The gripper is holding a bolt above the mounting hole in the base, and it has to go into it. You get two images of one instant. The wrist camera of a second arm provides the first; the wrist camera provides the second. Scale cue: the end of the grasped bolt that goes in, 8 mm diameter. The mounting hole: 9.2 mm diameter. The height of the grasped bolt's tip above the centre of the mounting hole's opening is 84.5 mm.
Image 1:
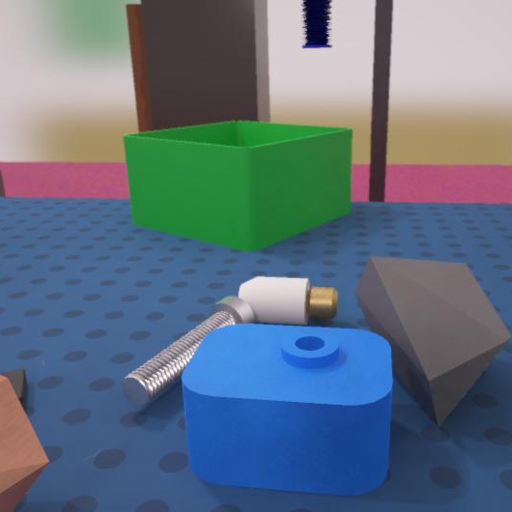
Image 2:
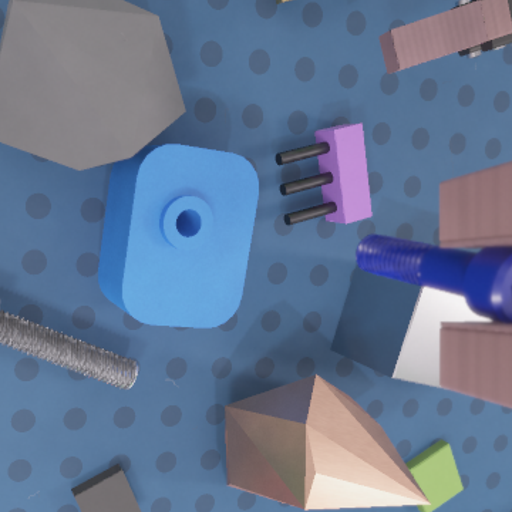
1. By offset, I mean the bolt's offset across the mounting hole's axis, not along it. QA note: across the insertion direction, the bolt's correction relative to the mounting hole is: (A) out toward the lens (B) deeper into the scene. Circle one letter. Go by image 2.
A
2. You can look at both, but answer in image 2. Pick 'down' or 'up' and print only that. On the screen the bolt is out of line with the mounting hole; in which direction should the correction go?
down
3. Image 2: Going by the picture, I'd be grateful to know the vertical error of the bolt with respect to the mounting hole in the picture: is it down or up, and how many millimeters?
Up, 2.4 mm
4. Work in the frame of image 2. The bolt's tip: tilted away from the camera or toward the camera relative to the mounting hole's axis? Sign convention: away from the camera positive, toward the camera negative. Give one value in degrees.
-1
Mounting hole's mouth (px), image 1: (310, 343)
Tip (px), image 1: (317, 47)
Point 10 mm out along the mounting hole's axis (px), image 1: (310, 313)
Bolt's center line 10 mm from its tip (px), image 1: (316, 4)
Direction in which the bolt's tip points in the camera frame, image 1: [0.03, 0.94, 0.34]
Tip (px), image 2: (370, 252)
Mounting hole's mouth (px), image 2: (188, 223)
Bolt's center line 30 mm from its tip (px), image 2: (500, 282)
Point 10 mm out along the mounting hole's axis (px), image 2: (201, 226)
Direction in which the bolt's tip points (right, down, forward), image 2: [-0.31, -0.20, 0.93]
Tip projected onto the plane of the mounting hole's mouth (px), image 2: (195, 217)
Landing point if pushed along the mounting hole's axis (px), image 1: (316, 347)
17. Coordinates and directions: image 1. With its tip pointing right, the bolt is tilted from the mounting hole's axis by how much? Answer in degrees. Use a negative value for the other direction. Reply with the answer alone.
1
